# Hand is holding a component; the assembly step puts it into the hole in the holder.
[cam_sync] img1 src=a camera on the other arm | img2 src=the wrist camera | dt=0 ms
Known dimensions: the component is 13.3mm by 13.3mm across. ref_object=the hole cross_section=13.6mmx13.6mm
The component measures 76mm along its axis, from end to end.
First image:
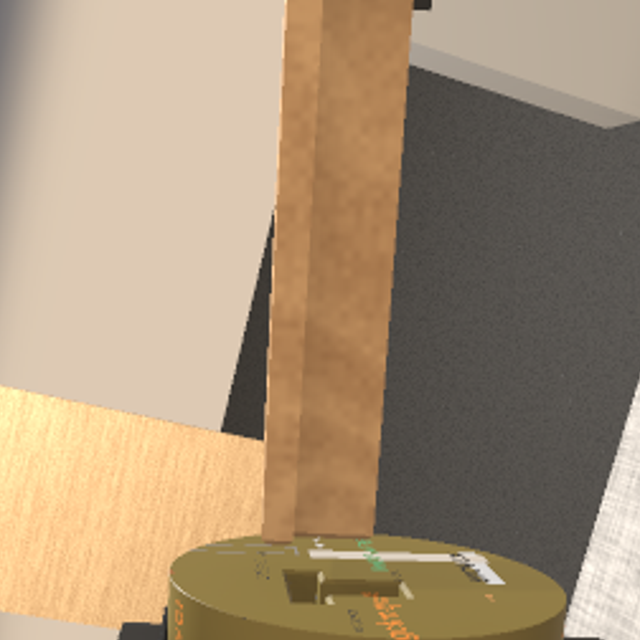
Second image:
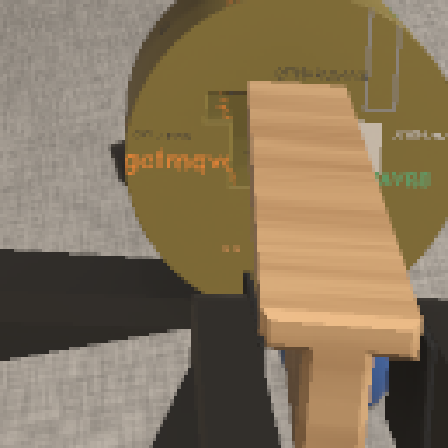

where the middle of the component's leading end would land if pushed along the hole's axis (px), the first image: (313,575)
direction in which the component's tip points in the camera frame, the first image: [-0.03, 0.97, 0.24]
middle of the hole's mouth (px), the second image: (254,141)
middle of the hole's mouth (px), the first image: (347,587)
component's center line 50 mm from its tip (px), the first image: (341,99)
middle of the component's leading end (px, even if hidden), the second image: (292,128)
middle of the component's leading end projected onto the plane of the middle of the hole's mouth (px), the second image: (288,117)
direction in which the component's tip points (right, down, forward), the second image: [0.09, -0.25, 0.96]
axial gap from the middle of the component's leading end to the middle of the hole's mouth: 5 mm
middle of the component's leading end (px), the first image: (315,532)
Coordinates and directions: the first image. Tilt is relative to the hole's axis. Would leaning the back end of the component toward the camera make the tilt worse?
Yes
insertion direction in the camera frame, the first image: [-0.03, 0.98, 0.18]
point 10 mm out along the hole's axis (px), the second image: (260,163)
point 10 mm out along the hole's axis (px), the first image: (351,505)
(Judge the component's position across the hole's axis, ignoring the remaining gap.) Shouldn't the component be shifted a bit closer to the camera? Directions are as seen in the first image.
Yes
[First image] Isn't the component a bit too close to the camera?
No
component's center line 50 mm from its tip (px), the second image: (315,270)
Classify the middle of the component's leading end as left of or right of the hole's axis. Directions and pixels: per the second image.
right
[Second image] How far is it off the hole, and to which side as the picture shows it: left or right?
6 mm to the right
